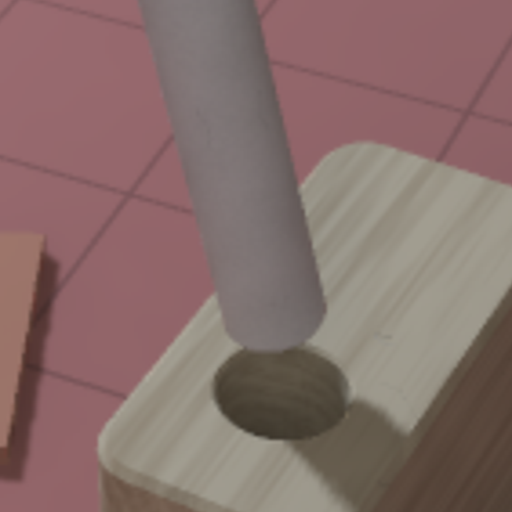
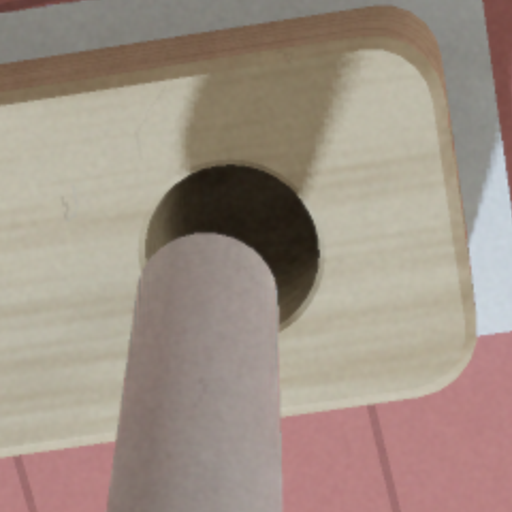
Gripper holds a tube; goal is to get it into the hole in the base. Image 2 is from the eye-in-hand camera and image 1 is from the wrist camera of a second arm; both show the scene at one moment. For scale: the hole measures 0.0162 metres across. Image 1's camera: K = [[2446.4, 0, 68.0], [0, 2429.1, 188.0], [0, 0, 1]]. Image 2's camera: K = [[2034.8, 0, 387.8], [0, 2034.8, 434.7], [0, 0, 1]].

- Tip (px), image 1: (276, 321)
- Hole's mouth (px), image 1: (283, 389)
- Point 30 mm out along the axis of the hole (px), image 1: (287, 201)
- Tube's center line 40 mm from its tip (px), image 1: (208, 48)
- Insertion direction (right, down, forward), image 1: [0.04, 0.77, 0.64]
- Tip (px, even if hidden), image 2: (207, 295)
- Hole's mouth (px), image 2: (231, 253)
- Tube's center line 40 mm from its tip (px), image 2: (195, 511)
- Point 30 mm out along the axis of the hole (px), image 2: (196, 320)
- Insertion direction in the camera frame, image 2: [0.02, -0.26, 0.97]
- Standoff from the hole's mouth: 9.1 mm
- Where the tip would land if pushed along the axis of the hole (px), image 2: (217, 276)
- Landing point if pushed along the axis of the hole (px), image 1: (275, 375)
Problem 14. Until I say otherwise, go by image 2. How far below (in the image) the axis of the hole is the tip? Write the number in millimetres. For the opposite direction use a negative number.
+2.2
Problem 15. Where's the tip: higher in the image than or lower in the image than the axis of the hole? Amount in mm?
Lower, 2.2 mm
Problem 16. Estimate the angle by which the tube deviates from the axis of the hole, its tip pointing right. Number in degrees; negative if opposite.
-4
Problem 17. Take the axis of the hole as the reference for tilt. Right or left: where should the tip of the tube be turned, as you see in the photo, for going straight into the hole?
right
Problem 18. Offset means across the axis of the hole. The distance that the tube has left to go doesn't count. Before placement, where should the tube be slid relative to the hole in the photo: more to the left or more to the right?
It should be slid more to the right.
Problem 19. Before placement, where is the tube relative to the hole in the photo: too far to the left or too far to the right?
It's too far to the left.
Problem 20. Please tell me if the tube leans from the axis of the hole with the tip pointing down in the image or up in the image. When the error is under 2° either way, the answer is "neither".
Up
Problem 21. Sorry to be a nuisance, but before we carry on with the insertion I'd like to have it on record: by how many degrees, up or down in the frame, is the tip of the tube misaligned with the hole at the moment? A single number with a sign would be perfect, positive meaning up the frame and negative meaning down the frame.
+11°
